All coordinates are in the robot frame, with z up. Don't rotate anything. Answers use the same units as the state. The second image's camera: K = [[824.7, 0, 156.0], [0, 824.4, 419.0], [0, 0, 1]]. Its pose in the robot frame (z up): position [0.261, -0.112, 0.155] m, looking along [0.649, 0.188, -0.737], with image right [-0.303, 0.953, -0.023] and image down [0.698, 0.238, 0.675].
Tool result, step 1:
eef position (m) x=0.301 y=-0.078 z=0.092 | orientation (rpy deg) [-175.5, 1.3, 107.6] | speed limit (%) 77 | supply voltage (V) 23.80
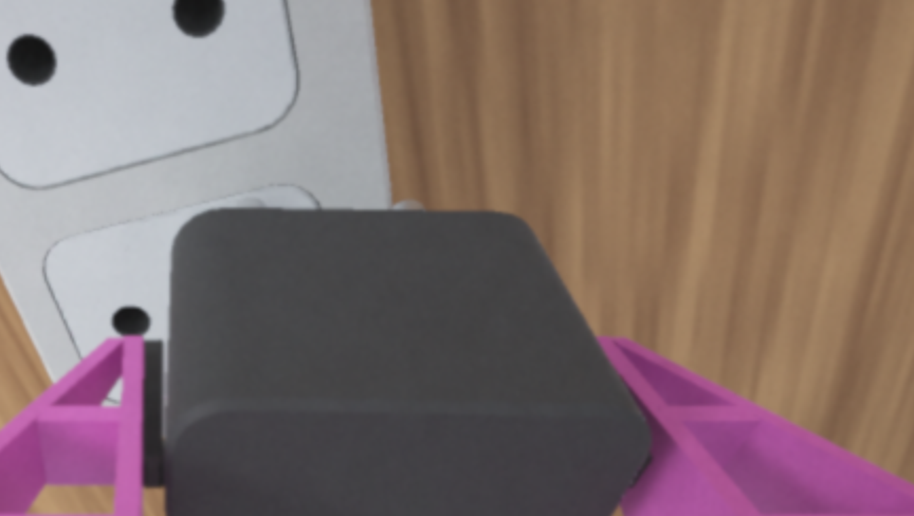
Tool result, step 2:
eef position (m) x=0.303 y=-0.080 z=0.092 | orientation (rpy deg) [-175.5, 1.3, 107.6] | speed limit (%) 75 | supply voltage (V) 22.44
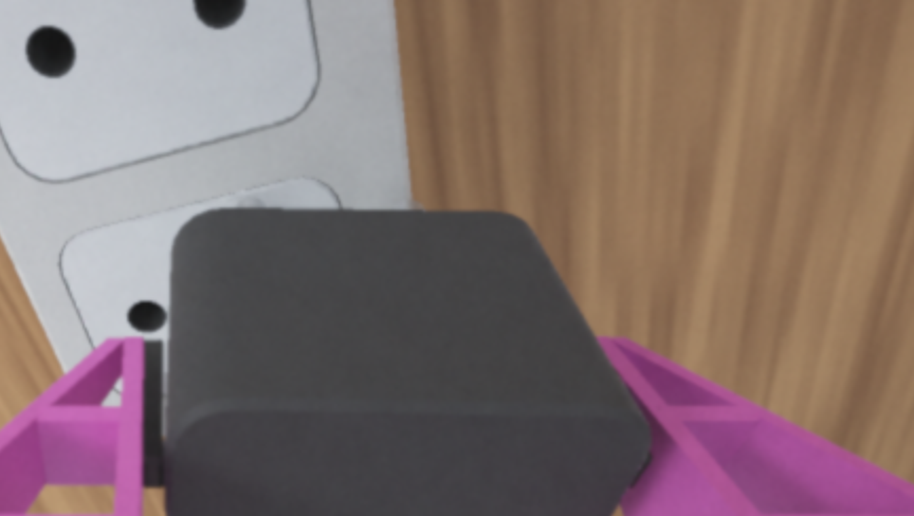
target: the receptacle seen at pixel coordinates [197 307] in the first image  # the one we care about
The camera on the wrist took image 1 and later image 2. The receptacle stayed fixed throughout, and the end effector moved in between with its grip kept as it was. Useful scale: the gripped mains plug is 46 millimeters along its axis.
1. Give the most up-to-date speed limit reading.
75%
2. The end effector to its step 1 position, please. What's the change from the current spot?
x=-0.002 y=0.002 z=0.000
